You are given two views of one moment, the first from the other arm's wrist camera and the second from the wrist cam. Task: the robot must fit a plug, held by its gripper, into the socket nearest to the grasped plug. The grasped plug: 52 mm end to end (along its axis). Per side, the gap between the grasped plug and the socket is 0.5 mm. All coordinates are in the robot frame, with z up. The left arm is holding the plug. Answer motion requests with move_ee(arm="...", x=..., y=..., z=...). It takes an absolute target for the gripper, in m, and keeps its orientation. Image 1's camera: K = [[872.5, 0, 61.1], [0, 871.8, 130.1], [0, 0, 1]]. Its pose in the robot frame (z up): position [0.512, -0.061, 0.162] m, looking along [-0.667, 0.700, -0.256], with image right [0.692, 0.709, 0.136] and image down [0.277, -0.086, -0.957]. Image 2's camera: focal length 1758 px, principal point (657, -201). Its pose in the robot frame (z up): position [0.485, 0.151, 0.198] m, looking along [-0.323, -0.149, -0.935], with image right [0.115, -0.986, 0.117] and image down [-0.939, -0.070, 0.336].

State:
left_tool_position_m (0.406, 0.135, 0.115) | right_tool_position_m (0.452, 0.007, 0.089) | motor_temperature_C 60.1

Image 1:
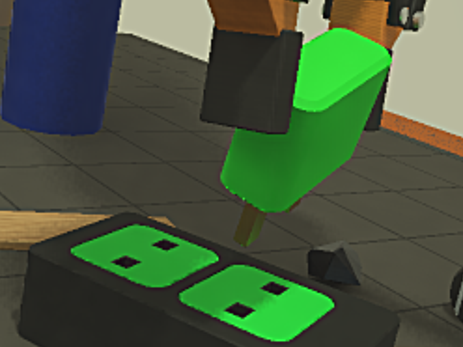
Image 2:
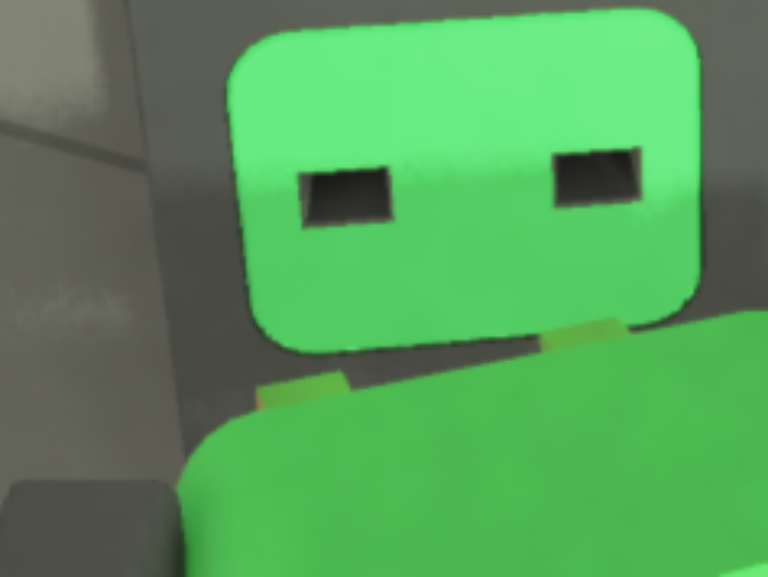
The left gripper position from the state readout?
(0.406, 0.135, 0.115)
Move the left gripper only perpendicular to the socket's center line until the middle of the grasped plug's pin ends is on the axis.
move_ee(arm="left", x=0.410, y=0.133, z=0.115)
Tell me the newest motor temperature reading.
60.1 C
